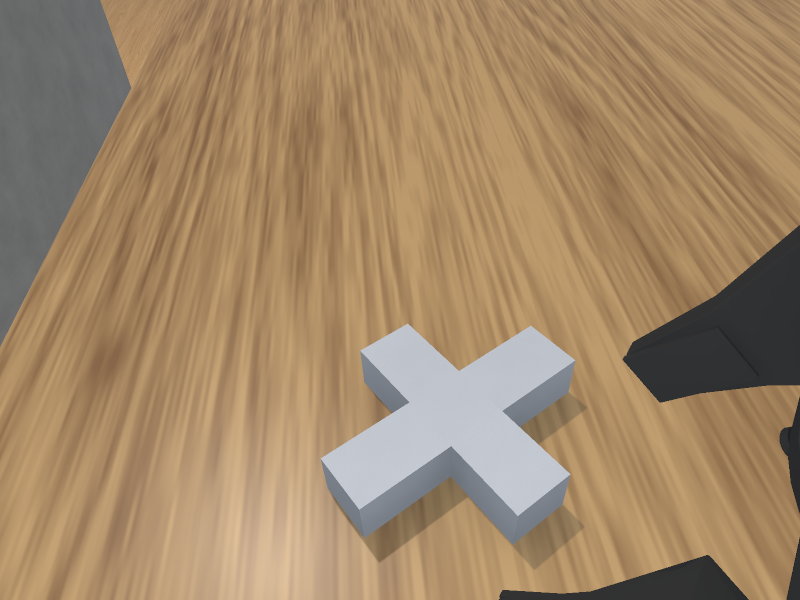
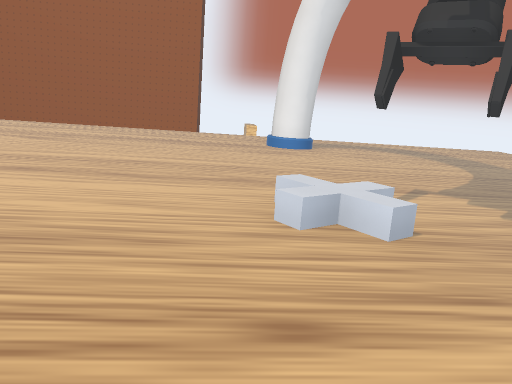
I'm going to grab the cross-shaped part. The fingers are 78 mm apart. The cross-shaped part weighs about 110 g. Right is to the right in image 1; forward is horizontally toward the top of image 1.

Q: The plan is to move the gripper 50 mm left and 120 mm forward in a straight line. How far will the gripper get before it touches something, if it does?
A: All the way
